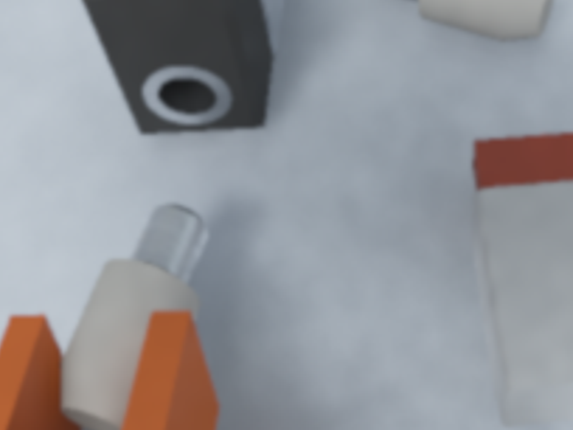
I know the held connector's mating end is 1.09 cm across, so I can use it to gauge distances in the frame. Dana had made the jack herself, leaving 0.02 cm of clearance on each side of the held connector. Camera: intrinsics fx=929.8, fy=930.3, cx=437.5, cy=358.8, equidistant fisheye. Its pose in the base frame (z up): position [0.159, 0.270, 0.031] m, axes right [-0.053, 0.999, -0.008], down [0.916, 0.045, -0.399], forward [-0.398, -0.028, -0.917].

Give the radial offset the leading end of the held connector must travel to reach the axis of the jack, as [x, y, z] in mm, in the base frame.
[0.2, -2.8, 0.1]

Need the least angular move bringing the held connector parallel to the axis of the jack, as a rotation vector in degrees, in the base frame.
[0, 0, 15]

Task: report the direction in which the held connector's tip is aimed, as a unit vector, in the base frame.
[-0.98, 0.20, 0.00]

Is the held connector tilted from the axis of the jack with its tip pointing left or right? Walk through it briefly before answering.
Tip at (182, 216)
30 mm back along its center line: (115, 373)
If it were straight, that would be at (161, 379)
The difference has a component of 46.8 px left
At about 6.25 px/mm, that's 46.8 / 6.25 = 7.5 mm
Its tail end leans asin(7.5 / 30) = 14° that way, so its tip points right
Final answer: Right

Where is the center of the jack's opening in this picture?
(187, 96)

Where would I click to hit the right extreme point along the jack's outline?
(216, 100)

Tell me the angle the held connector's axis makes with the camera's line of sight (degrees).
64 degrees

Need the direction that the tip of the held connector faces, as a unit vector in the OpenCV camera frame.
[0.26, -0.89, 0.39]

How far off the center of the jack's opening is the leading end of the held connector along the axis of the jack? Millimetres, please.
26.7 mm

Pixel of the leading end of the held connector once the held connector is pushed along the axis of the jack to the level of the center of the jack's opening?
(201, 95)
